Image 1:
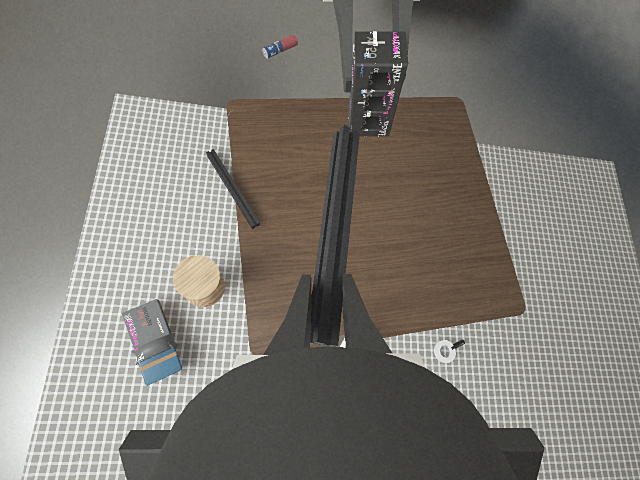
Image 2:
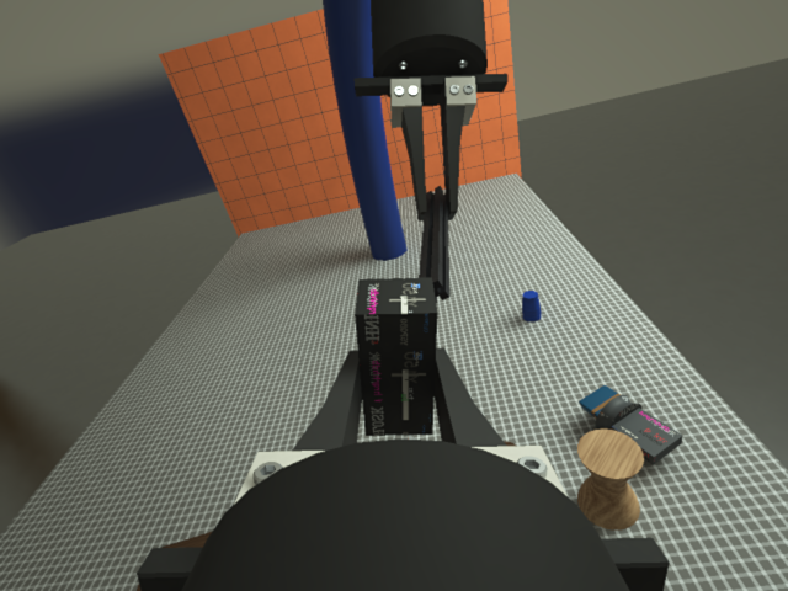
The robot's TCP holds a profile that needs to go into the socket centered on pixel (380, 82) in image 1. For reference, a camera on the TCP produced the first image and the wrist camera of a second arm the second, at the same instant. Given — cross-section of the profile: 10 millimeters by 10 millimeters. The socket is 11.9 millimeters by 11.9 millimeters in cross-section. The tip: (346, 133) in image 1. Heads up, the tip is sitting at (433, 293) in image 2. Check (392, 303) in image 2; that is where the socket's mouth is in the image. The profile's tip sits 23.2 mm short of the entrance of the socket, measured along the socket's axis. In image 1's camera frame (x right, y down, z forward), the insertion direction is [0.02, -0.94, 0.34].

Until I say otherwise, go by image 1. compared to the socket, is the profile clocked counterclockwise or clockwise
clockwise

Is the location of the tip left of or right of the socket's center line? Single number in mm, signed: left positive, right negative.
18

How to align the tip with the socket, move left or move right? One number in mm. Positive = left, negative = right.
-18

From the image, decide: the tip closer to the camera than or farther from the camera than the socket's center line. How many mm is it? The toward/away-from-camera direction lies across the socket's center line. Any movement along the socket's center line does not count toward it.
farther, 9 mm

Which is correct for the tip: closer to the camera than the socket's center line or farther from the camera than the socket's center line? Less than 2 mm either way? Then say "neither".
farther

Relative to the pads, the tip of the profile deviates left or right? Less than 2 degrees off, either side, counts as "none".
right

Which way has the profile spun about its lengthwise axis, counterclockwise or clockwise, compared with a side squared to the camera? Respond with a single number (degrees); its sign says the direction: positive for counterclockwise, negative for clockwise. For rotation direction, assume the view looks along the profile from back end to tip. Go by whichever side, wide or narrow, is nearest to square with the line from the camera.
-29.7

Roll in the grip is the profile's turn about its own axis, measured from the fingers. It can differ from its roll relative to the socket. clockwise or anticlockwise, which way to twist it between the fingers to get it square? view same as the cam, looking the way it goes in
anticlockwise

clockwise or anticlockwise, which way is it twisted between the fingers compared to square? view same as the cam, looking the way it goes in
clockwise

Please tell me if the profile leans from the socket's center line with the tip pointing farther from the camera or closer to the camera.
farther

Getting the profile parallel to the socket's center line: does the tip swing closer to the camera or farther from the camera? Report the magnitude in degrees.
closer, 2.5 degrees

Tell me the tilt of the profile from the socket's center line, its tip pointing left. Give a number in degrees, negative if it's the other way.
-5.7

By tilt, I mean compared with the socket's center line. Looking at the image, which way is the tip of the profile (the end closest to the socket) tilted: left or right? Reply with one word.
right
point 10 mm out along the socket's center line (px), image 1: (381, 98)
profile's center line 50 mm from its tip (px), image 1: (336, 219)
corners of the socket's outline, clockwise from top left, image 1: (370, 73), (394, 73), (390, 91), (368, 91)
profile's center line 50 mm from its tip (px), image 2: (435, 238)
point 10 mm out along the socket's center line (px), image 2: (392, 288)
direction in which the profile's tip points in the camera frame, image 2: [-0.09, 0.57, -0.81]
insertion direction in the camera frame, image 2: [0.01, 0.55, -0.84]
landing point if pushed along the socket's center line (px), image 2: (439, 326)
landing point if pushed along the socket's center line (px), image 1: (346, 98)

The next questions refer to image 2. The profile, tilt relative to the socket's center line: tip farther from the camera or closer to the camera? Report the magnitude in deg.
farther, 1.4 degrees
